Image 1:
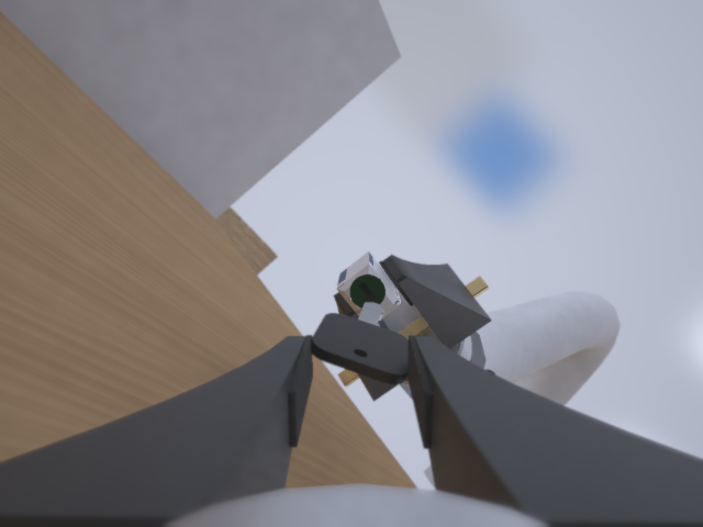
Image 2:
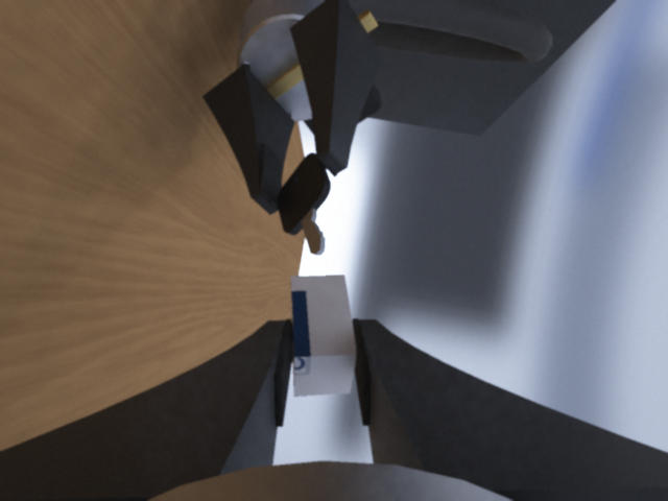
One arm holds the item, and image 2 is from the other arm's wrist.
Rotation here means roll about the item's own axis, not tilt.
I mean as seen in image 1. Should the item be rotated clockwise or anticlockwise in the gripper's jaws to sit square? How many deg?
anticlockwise, 16.9°

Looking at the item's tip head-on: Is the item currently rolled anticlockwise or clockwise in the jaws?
anticlockwise

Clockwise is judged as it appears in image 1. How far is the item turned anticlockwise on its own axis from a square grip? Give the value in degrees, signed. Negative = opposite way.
-16.9

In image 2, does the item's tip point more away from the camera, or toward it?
toward

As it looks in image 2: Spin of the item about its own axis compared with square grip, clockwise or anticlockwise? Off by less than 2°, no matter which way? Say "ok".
anticlockwise
